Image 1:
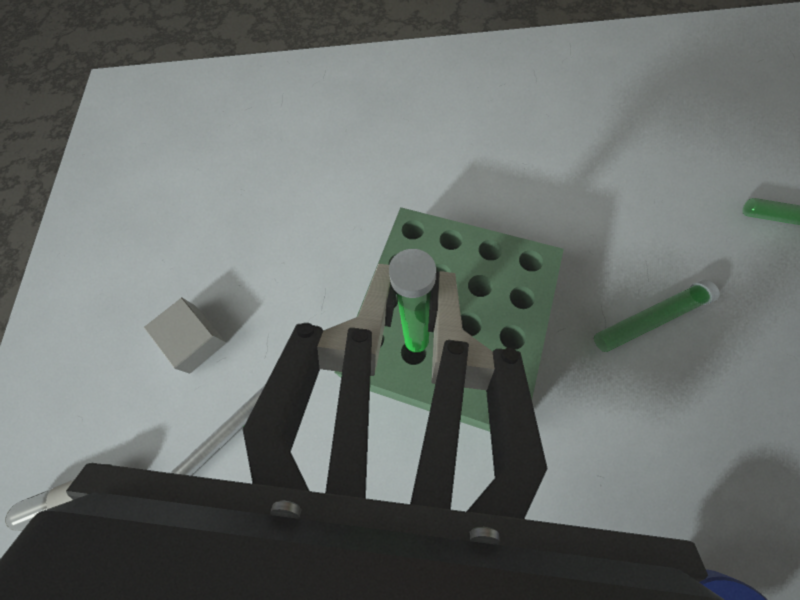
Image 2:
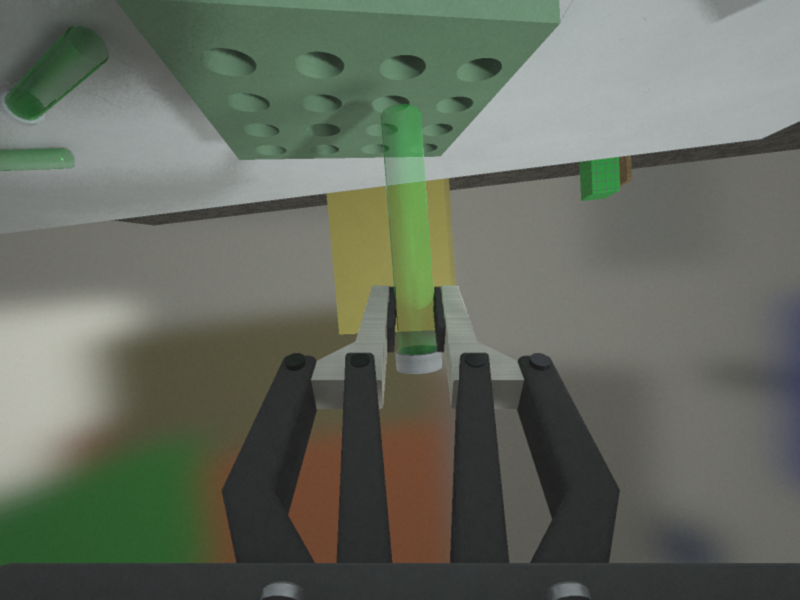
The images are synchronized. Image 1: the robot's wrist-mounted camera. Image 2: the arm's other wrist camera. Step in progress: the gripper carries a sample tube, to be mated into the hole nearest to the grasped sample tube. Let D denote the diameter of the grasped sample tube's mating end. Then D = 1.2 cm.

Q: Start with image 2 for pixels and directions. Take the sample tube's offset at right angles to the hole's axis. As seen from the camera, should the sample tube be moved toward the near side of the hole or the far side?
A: near
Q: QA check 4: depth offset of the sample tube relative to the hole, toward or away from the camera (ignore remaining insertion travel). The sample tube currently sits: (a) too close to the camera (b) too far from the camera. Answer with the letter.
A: b
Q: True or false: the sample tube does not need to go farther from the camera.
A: True
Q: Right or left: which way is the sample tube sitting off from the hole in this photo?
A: left
